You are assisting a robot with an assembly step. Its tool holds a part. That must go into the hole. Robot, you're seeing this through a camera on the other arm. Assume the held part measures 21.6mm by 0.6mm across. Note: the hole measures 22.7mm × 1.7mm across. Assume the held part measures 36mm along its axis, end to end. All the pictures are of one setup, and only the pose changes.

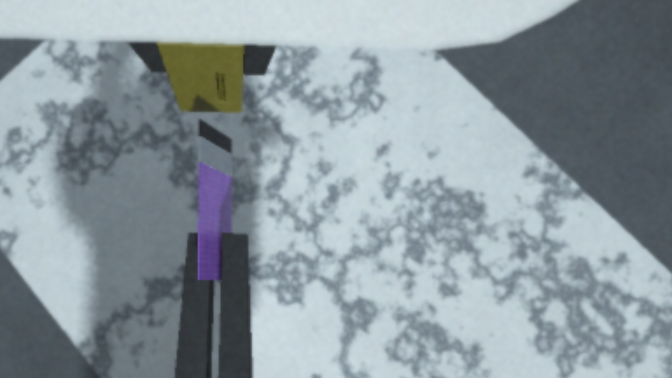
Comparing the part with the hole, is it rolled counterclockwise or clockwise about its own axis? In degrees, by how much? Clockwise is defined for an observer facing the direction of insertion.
Counterclockwise, 19°

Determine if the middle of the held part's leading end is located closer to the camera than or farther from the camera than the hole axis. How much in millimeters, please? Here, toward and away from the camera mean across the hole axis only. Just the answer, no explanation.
Farther, 8 mm

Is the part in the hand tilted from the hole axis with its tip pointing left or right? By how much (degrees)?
Left, 2°

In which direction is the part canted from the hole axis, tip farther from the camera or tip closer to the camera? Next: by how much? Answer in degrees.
Farther, 1°

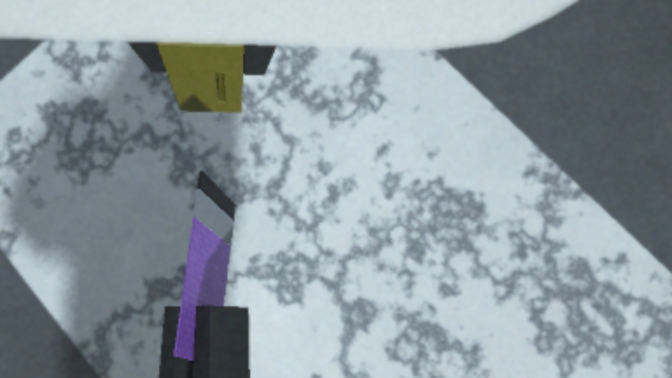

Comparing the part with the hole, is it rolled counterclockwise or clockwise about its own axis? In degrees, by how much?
Counterclockwise, 20°

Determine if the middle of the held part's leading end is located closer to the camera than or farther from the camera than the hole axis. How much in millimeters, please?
Closer, 5 mm

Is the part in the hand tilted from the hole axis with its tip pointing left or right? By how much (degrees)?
Right, 5°

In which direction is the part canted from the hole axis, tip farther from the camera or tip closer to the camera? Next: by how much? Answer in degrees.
Farther, 12°

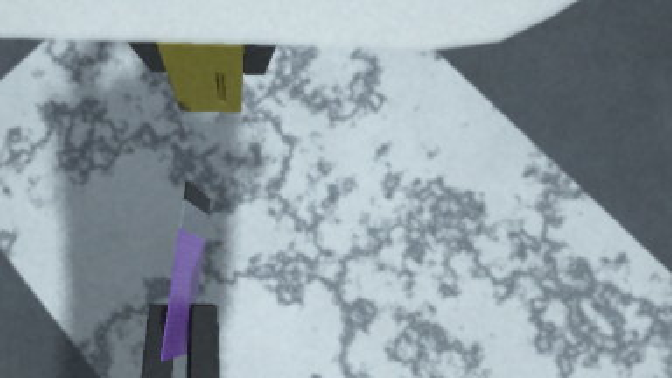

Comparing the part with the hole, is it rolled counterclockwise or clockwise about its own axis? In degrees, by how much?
Counterclockwise, 10°

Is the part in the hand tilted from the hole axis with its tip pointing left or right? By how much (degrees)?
Right, 6°

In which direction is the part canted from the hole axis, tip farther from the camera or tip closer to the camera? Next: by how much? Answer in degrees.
Farther, 2°

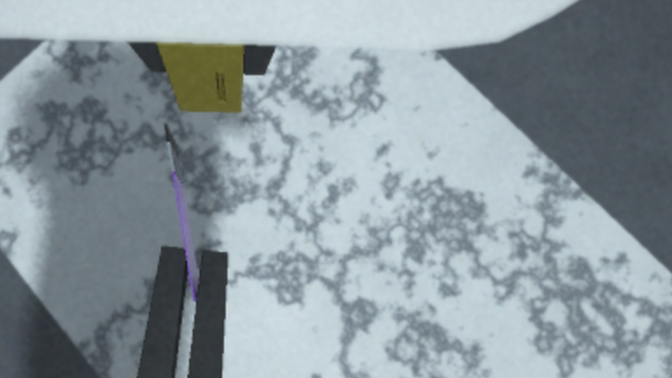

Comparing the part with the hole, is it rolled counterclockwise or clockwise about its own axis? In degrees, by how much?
0°

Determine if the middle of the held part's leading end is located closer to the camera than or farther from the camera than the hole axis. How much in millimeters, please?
Closer, 5 mm

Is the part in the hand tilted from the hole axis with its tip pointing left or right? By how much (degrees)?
Left, 12°

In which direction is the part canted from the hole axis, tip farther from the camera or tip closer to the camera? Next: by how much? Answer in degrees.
Farther, 1°

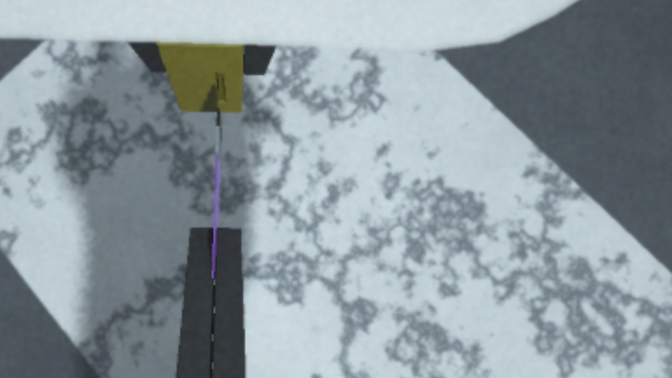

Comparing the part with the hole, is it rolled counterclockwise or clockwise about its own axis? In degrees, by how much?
0°

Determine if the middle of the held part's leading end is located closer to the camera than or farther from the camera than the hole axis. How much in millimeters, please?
0 mm

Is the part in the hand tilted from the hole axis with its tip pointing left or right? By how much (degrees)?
0°

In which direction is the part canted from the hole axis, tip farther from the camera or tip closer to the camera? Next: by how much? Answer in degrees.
0°

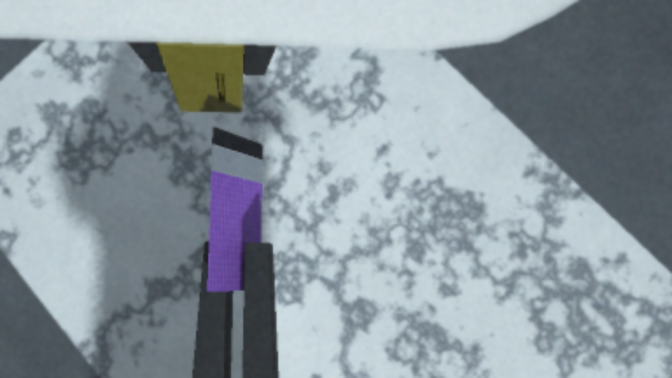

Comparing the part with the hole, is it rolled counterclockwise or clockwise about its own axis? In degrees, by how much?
Counterclockwise, 33°

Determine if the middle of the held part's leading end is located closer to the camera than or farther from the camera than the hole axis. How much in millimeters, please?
Farther, 4 mm

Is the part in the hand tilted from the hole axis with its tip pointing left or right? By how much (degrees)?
0°

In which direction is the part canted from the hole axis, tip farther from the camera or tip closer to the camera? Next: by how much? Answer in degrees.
0°

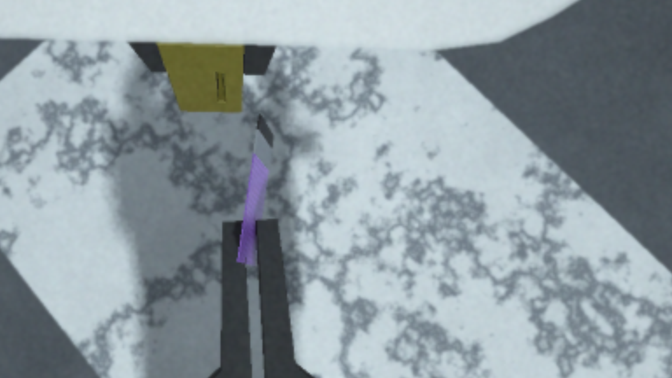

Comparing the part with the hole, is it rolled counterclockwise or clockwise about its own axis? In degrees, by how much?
Counterclockwise, 12°

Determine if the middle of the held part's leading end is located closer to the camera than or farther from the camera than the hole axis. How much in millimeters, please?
Farther, 17 mm

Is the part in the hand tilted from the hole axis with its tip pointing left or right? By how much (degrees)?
Right, 7°

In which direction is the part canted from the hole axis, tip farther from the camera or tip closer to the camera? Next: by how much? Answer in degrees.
0°

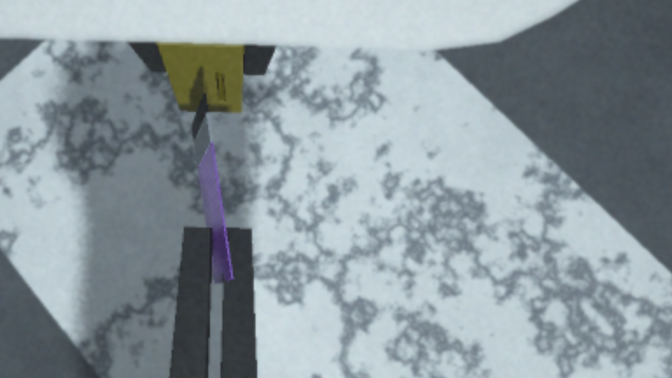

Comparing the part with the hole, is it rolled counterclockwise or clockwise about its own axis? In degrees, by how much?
Clockwise, 11°

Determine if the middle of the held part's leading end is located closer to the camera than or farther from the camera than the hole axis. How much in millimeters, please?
Closer, 12 mm

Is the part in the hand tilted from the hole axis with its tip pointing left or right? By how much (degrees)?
Left, 10°

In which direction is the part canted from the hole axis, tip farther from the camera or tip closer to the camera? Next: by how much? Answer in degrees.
Farther, 2°
